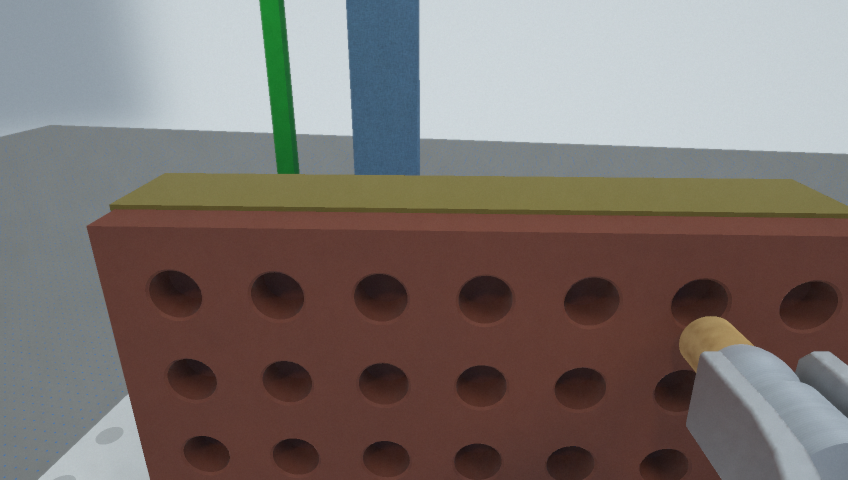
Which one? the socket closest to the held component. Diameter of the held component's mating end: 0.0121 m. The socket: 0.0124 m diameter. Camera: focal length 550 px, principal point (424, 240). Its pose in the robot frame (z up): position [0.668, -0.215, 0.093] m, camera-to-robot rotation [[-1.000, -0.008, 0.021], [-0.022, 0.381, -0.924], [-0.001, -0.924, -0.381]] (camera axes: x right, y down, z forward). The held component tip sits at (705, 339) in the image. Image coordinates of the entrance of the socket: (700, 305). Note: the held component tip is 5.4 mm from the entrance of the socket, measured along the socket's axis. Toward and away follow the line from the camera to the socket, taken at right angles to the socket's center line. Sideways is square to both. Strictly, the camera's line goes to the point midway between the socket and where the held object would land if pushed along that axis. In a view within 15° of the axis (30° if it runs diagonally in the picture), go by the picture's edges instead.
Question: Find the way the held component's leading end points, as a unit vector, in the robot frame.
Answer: [0.02, -1.00, -0.03]
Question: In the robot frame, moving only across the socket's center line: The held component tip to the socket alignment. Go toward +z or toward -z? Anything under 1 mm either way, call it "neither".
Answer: +z
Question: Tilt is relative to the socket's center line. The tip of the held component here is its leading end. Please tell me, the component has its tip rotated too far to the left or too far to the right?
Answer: Too far to the left.
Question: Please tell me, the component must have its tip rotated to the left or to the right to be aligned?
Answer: To the right.
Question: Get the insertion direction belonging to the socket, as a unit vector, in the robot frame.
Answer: [-0.02, -1.00, 0.00]
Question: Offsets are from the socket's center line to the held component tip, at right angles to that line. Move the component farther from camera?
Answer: No
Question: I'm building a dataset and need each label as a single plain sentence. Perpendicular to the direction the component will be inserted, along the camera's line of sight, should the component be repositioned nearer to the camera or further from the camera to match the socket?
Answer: It should be repositioned nearer to the camera.
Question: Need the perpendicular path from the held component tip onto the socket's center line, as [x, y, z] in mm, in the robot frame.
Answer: [-0.1, 0.0, 5.5]
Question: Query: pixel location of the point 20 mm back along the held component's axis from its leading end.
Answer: (757, 395)
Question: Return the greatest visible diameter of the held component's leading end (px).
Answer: 55 px
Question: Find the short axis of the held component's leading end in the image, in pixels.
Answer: 43 px
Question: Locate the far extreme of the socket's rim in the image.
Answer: (715, 323)
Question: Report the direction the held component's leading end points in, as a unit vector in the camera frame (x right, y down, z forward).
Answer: [0.00, -0.35, 0.94]
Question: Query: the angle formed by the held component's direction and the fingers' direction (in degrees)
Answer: 0°
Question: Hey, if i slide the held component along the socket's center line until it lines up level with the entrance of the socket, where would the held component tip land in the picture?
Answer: (695, 326)
